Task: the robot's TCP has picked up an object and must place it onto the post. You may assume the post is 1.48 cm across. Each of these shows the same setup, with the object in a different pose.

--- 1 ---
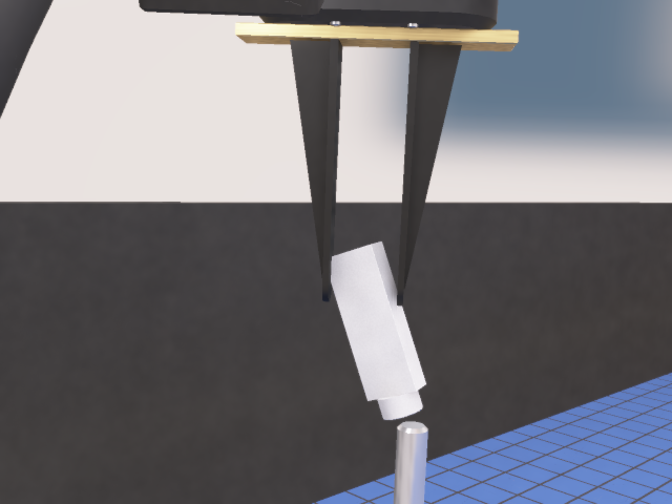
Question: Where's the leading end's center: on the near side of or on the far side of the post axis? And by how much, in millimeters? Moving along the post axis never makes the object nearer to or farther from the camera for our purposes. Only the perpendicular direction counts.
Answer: 1.2 mm to the near side
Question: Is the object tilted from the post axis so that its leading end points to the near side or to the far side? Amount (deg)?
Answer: 5° to the near side
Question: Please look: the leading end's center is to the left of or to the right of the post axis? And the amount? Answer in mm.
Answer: 4.9 mm left
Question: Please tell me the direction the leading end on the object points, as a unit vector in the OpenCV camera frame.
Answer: [0.30, 0.96, -0.01]

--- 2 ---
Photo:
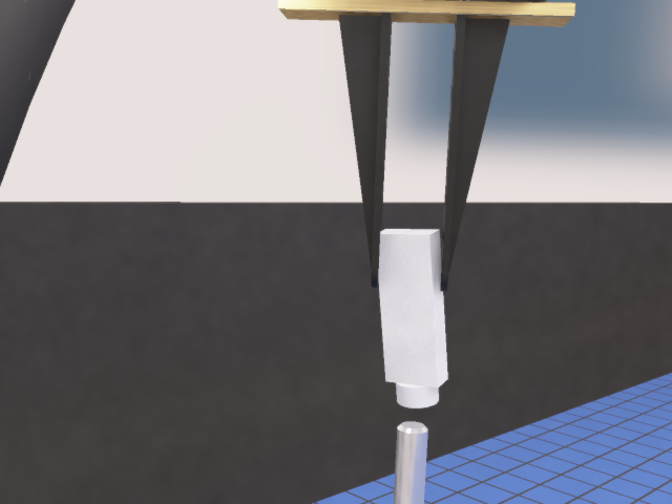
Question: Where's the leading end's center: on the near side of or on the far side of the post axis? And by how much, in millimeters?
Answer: 2.6 mm to the near side
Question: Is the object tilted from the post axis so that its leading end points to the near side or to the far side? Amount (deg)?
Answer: 6° to the far side
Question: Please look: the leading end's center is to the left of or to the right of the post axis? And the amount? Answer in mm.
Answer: 1.8 mm right
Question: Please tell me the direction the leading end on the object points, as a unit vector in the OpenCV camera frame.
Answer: [0.08, 0.98, 0.20]

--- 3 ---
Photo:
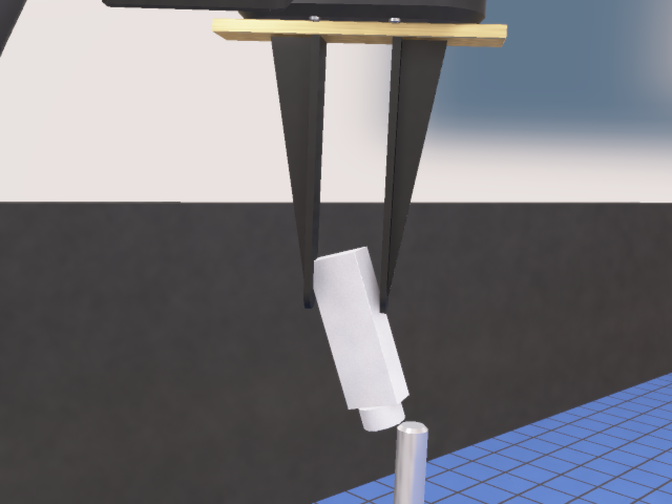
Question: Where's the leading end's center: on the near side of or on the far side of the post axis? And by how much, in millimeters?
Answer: 12.9 mm to the near side
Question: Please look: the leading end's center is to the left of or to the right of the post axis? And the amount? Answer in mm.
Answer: 13.4 mm left
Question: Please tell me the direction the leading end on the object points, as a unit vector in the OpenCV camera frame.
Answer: [0.28, 0.96, 0.08]
